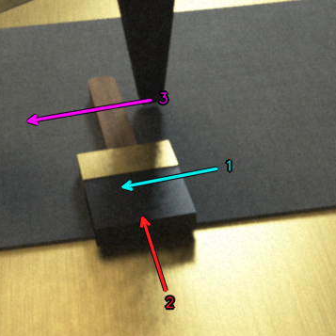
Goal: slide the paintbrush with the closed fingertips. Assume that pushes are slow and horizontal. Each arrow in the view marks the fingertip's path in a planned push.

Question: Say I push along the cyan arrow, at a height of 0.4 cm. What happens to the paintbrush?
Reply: It slides, and turns clockwise by about 20° (seen from above).
